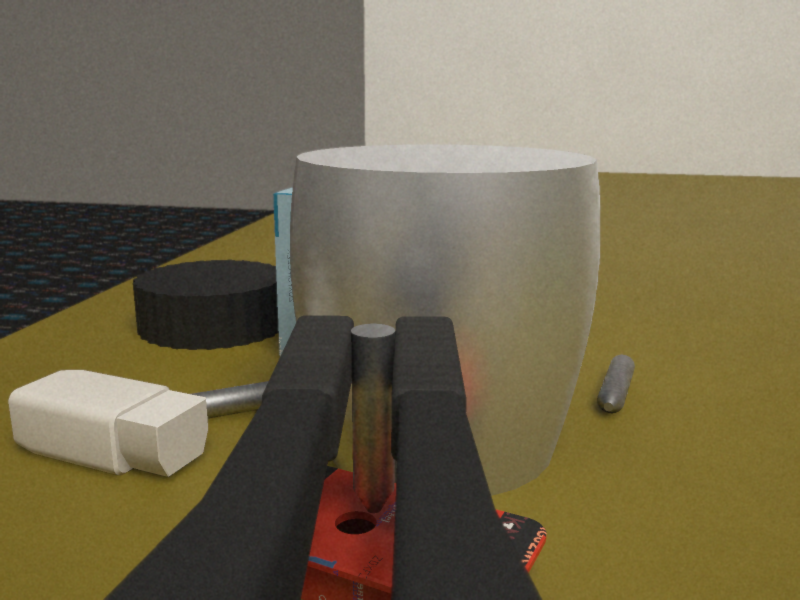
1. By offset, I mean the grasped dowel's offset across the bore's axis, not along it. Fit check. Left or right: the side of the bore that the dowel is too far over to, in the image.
Right
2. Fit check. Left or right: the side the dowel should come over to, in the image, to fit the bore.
Left
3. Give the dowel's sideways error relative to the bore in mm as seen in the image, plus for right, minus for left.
+3 mm
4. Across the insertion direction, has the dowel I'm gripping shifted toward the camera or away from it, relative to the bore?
It has shifted toward the camera.
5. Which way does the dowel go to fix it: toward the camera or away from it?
Away from the camera, 2 mm.
